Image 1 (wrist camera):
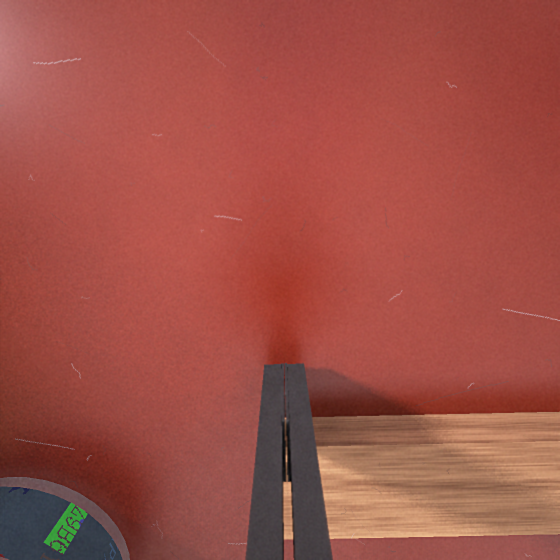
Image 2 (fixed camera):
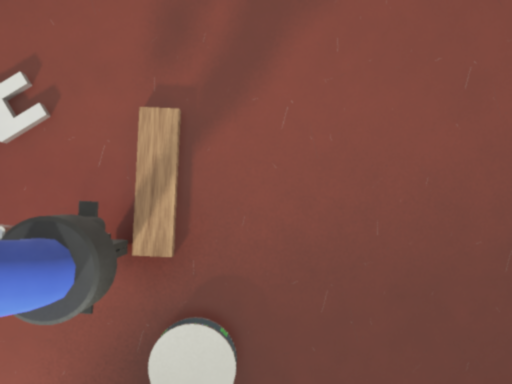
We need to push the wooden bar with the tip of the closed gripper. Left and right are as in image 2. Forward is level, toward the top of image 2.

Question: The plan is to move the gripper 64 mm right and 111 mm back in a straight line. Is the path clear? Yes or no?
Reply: No
